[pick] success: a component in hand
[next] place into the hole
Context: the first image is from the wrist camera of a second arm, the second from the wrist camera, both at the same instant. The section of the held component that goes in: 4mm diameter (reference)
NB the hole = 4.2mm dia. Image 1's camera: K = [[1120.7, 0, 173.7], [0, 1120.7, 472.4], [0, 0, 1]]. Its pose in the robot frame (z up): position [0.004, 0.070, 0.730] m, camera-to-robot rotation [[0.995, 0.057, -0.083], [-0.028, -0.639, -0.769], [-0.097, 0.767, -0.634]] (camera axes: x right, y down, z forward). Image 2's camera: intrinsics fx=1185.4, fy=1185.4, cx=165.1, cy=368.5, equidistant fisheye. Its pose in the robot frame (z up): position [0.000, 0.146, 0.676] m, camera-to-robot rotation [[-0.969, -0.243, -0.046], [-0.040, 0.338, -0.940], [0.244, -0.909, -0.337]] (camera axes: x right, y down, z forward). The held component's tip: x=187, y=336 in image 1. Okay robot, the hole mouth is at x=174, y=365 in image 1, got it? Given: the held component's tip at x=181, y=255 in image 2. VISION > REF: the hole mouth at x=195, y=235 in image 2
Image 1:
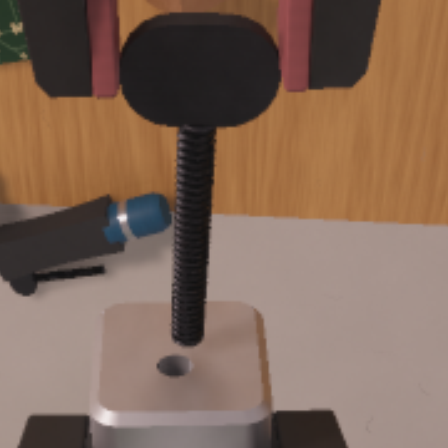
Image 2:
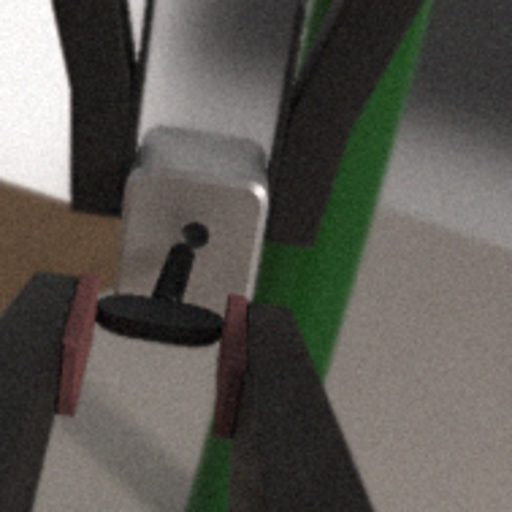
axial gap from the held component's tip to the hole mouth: 0.24 cm
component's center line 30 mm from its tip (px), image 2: x=162, y=310
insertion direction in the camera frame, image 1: [0.02, 0.72, 0.69]
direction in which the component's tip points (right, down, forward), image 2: [0.09, -0.32, 0.94]
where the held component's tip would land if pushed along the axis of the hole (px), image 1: x=187, y=352

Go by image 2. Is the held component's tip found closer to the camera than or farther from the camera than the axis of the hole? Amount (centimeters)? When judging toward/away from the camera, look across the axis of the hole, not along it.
farther, 0.24 cm

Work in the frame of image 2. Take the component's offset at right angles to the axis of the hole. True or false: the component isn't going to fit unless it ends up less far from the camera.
True

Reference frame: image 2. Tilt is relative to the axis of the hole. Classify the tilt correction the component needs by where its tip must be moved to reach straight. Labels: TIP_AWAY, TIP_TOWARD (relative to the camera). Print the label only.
TIP_TOWARD

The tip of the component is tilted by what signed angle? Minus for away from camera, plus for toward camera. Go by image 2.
-7°

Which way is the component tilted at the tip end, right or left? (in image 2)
Right
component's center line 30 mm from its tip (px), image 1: x=197, y=113
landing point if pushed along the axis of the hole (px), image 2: x=182, y=249

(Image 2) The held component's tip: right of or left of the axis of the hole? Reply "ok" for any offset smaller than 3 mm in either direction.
ok
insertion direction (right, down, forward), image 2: [0.07, -0.44, 0.90]
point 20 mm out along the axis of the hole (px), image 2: x=188, y=287

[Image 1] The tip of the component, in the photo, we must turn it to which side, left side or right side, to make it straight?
right

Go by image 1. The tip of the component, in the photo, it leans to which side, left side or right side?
left
